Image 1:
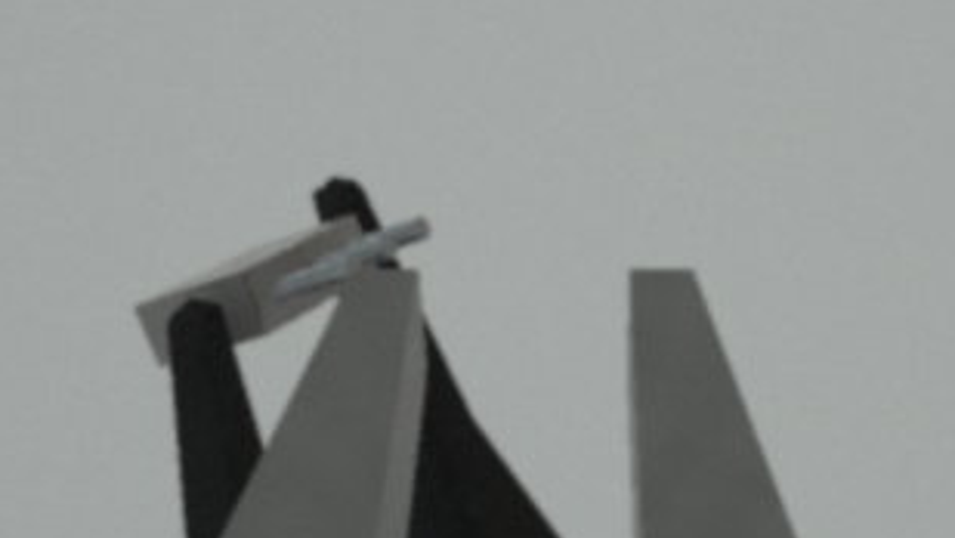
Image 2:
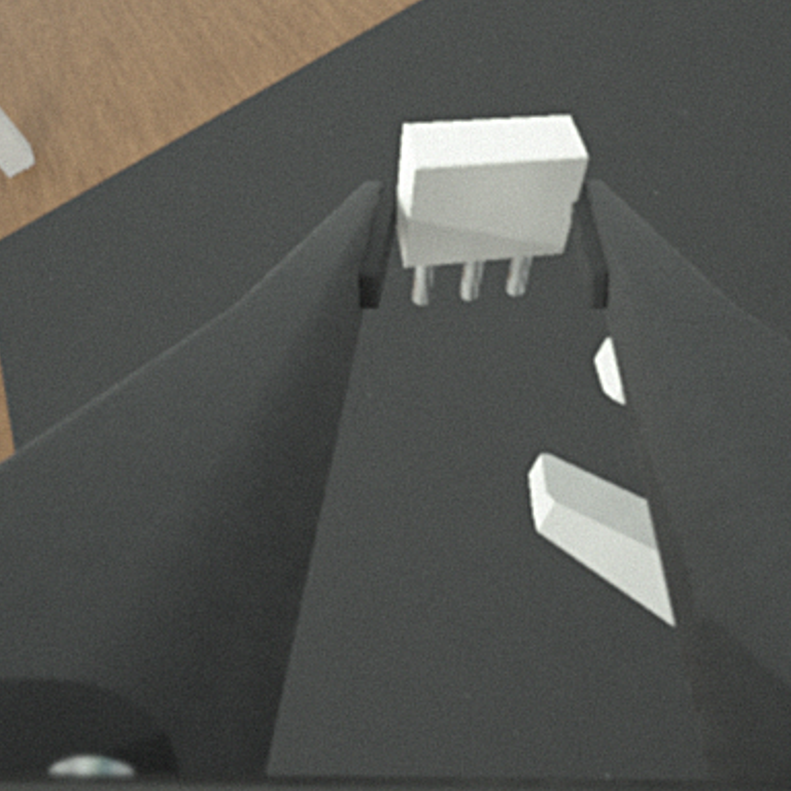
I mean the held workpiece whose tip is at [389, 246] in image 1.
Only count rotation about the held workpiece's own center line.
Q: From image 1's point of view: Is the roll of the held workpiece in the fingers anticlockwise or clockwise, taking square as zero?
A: Clockwise

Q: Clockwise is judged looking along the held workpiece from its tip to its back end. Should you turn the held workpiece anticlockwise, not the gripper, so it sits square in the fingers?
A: Yes

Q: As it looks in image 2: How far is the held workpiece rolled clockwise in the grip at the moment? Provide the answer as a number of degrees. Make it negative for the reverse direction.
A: -12

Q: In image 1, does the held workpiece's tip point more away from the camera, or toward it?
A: Toward
